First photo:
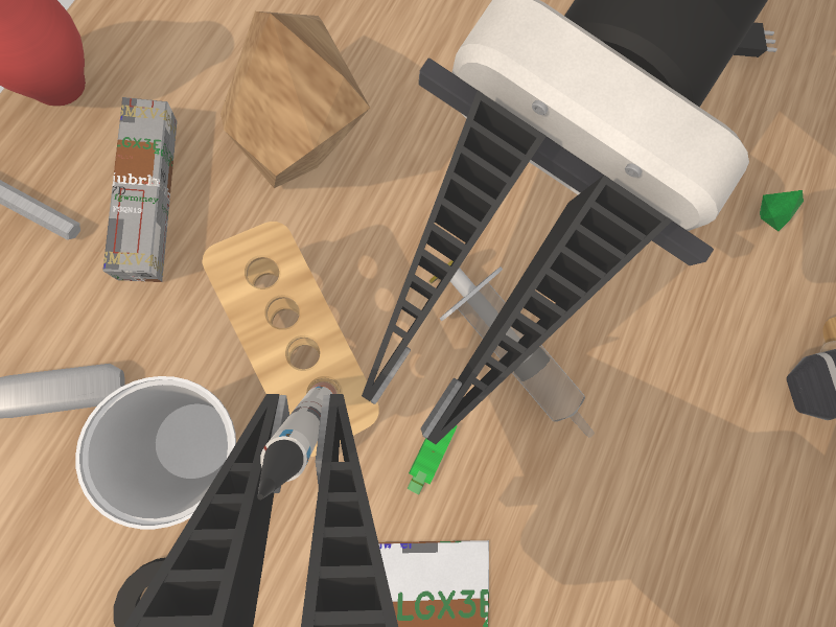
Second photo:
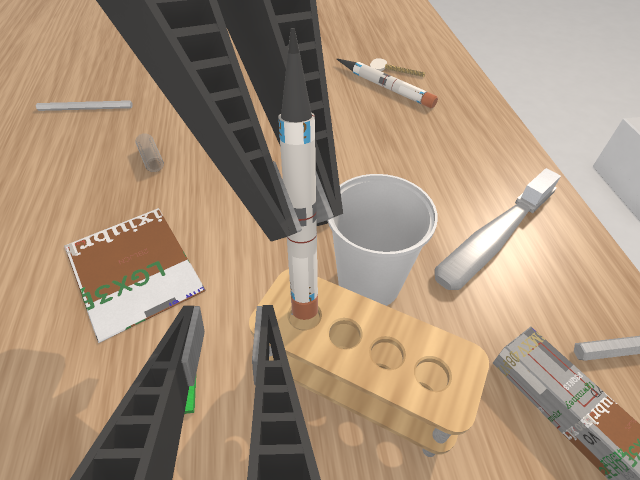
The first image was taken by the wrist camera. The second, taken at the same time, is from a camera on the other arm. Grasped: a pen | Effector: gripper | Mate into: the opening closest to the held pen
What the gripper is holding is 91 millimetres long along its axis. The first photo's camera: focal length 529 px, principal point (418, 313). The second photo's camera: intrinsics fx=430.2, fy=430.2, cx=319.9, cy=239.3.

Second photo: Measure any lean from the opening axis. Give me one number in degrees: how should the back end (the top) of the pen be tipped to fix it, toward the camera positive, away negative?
+13°
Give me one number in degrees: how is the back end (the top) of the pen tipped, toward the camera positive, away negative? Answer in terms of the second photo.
-13°
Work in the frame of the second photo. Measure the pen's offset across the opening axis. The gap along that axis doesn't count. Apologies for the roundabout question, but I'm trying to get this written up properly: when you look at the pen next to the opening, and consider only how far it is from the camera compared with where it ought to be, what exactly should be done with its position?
Move it closer to the camera
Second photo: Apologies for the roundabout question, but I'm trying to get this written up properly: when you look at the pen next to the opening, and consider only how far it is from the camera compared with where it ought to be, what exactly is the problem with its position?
It's too far from the camera
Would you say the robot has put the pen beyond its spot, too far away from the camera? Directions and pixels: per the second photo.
Yes
